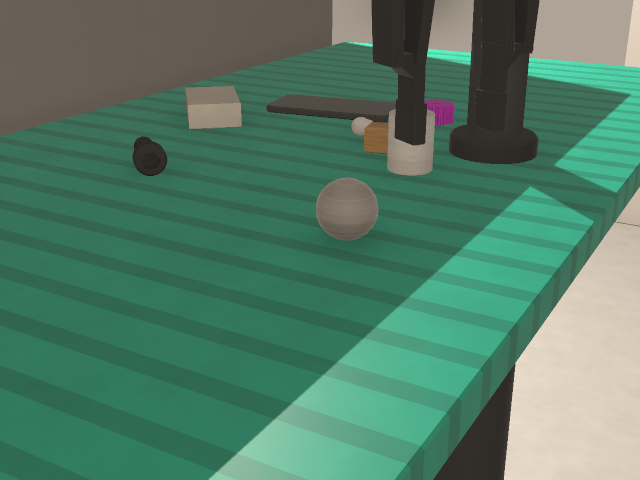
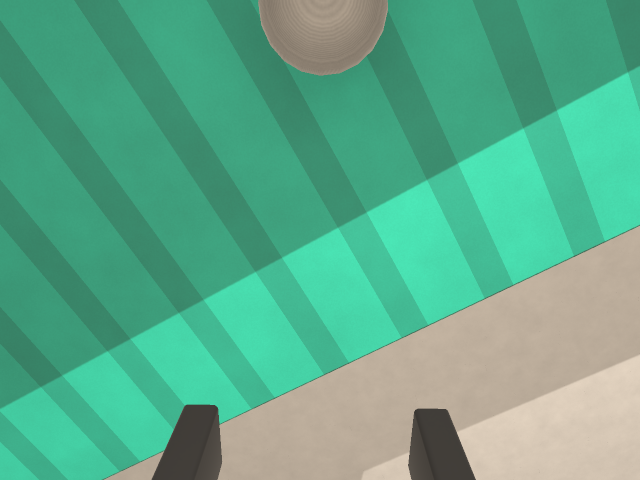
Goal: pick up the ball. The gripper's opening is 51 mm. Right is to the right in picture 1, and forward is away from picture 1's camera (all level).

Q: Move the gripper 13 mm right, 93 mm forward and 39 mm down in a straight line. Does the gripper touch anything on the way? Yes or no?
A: No
